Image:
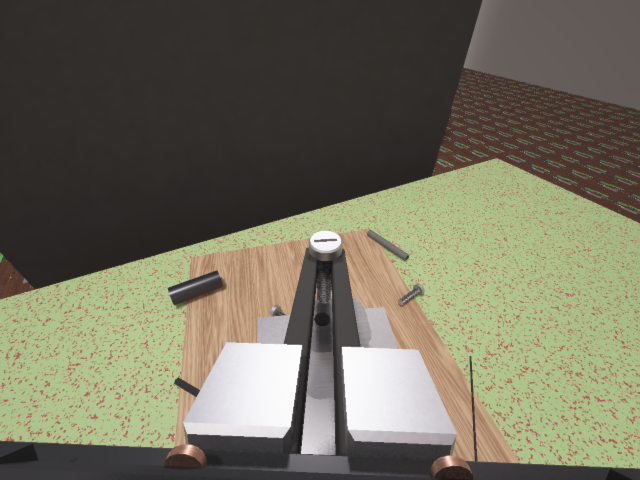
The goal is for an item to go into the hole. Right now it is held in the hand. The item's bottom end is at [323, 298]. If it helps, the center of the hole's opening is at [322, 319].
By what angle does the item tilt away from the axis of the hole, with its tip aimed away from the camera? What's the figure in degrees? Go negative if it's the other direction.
0
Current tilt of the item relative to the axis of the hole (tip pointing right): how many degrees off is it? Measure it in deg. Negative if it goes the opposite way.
0
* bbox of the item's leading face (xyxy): [316, 292, 330, 303]
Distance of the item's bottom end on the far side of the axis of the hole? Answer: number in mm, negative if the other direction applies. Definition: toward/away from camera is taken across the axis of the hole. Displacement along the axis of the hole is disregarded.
12.1
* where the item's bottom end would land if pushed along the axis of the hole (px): [323, 300]
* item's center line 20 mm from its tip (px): [324, 272]
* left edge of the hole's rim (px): [314, 318]
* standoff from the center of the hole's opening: 1.7 mm
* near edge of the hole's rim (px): [322, 326]
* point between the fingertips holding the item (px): [325, 258]
